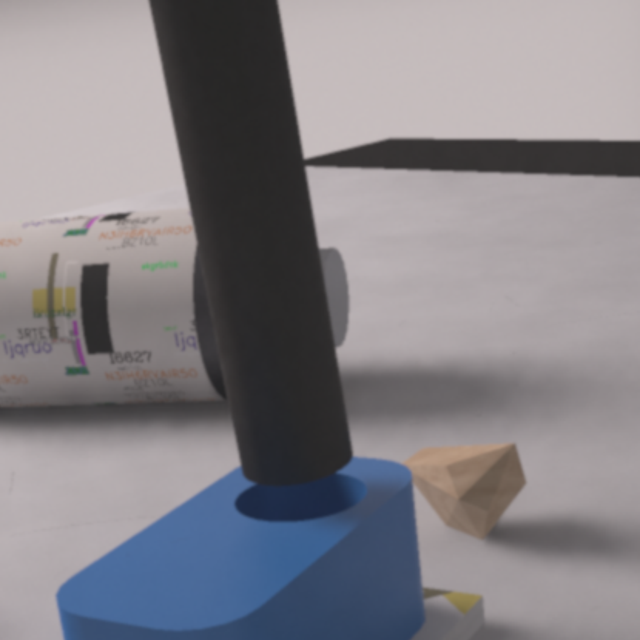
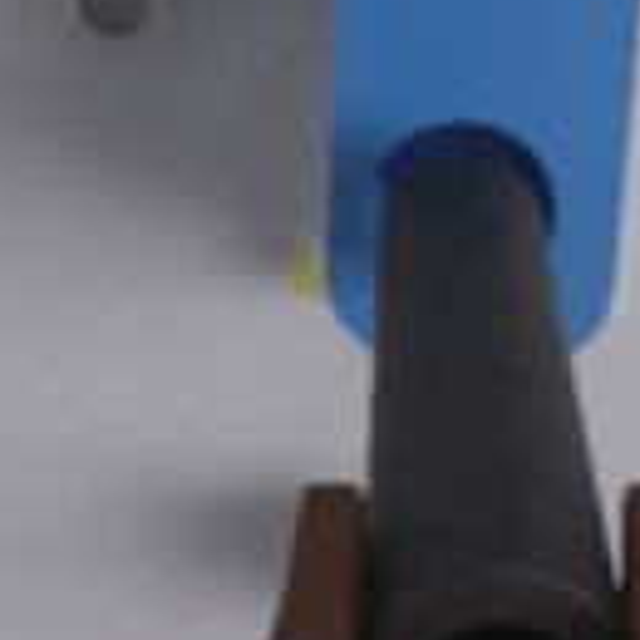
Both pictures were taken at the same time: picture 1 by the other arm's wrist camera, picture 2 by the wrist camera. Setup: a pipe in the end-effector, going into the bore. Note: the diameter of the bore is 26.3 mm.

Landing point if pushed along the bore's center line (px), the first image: (301, 495)
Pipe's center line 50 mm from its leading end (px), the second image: (472, 382)
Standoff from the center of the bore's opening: 7 mm
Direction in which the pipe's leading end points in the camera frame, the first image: [0.18, 0.92, 0.36]
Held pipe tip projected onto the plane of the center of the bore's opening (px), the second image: (461, 214)
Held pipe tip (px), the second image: (461, 234)
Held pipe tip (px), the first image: (297, 462)
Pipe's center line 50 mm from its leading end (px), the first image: (251, 212)
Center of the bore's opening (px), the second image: (461, 211)
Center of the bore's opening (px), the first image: (300, 496)
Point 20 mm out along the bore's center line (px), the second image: (460, 270)
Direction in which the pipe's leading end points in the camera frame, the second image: [-0.04, -0.21, 0.98]
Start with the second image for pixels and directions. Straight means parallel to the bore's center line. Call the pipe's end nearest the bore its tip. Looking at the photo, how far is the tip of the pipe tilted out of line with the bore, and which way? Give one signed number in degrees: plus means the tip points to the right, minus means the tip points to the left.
-2°
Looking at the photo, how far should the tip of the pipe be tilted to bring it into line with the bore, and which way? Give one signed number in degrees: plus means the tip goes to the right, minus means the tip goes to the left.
2°
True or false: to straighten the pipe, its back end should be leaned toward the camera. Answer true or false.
false
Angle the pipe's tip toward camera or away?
toward
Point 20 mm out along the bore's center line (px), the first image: (288, 399)
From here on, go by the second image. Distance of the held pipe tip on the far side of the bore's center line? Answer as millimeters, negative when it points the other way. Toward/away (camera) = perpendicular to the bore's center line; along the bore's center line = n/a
0
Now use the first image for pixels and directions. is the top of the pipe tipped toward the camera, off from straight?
yes
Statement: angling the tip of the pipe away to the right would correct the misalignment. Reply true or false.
false
